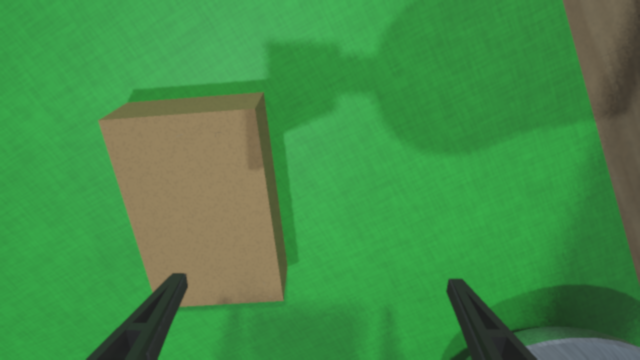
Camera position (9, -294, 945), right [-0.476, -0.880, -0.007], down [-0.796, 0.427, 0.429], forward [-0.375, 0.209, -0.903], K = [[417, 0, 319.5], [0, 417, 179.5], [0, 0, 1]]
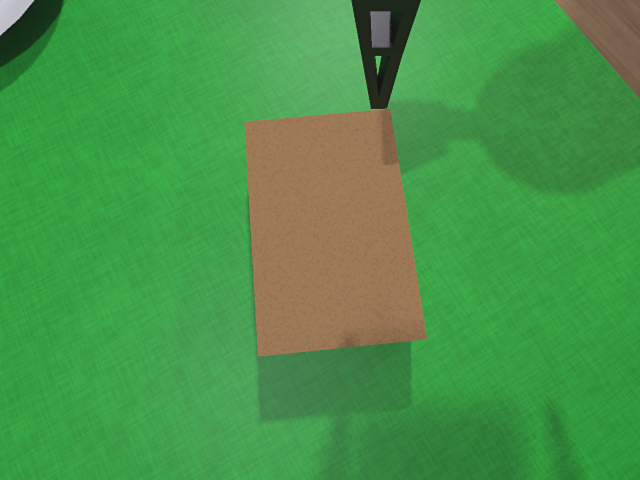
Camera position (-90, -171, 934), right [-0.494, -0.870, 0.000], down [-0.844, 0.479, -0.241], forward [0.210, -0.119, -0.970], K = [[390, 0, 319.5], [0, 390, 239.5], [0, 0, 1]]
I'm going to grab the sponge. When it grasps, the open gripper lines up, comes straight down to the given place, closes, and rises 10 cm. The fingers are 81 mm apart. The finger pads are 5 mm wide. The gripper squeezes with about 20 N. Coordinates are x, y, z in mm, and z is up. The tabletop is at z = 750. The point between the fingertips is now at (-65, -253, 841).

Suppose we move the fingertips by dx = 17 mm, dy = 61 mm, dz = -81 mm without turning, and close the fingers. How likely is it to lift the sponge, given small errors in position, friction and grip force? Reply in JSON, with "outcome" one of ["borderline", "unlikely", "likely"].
{"outcome": "borderline"}

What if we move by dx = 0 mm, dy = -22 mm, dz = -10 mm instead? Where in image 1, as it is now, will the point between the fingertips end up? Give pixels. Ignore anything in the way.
(378, 236)

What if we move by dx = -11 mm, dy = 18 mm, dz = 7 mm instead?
(281, 342)

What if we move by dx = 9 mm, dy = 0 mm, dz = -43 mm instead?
(307, 195)
